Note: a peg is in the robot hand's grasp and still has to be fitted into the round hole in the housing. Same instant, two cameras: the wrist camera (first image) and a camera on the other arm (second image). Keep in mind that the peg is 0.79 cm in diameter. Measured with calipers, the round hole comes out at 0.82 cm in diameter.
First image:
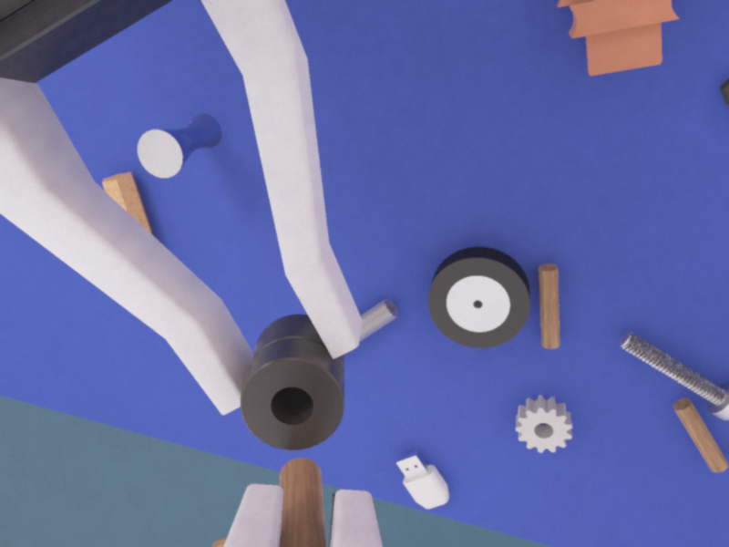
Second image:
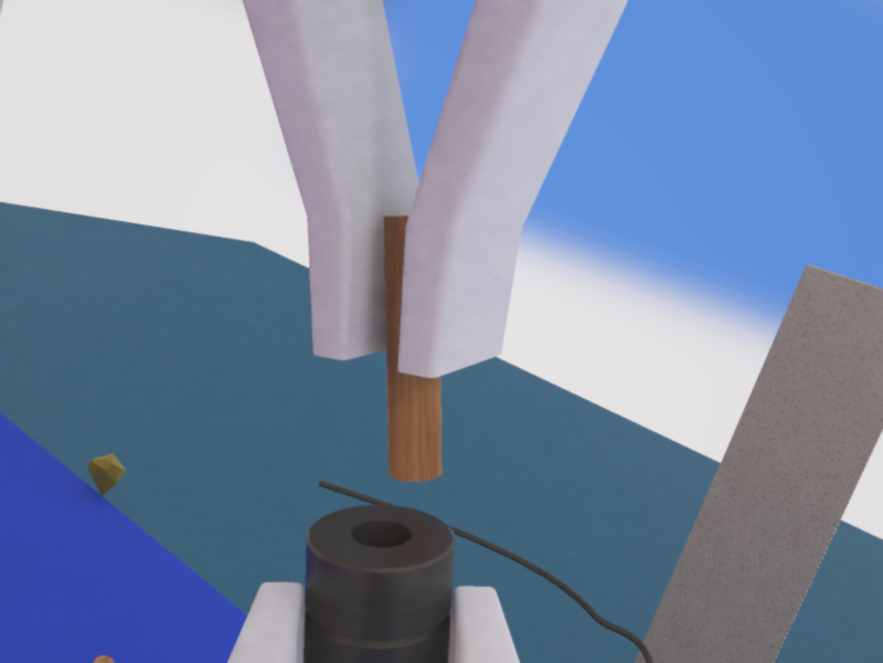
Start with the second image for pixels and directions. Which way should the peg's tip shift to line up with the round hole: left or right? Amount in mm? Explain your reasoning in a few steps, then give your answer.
Tip at [415, 473], round hole at [381, 533]
Gap along the axis ≈ 4.2 mm
Pushed straight in, it lands at [413, 499]
Its miss has a component of 30.8 px right
Scale that way ≈ 7.04 px/mm
Offset = 30.8 / 7.04 = 4.4 mm
Answer: 4.4 mm left

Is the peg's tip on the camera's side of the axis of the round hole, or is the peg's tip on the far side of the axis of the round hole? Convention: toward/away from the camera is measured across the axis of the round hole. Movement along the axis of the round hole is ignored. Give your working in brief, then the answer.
The second image: tip at [415, 473], round hole at [381, 533]
The first image: tip at [300, 475], round hole at [292, 406]
Let g be the gap along the axis, d the offset away from the second image's camera, and s the offset to the right in the second image
s ≈ 4.4 mm
In the second image it looks 8.9 mm out along the axis: 0.9 g + 0.43 d - 0.01 s = 8.9
In the first image it looks 3.6 mm across the axis (right is positive): 0.6 d - 0.8 s = 3.6
Solving: g = 4.3 mm, d = 11.9 mm
Answer: far side

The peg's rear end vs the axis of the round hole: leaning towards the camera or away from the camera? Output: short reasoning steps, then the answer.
Tip at [415, 473]
10 mm back along its center line: [414, 407]
If it were straight, that would be at [418, 408]
The difference has a component of 0.9 px away from the camera
At about 1.96 px/mm, that's 0.9 / 1.96 = 0.5 mm
Its rear end leans asin(0.5 / 10) = 3° that way, so its tip points towards the camera
Answer: away

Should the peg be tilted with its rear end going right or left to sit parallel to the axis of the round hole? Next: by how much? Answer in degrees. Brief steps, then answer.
Tip at [415, 473]
10 mm back along its center line: [414, 407]
If it were straight, that would be at [418, 408]
The difference has a component of 4.1 px left
At about 6.83 px/mm, that's 4.1 / 6.83 = 0.6 mm
Its rear end leans asin(0.6 / 10) = 3° that way, so its tip points right
Answer: 3° right

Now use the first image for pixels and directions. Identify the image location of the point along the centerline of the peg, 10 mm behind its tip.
[301, 509]

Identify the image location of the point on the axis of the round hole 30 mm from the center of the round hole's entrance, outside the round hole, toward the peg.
[277, 506]

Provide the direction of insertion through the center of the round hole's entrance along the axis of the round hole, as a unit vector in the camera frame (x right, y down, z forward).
[-0.03, -0.30, 0.95]

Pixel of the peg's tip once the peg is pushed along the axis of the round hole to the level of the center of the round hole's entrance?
[301, 462]
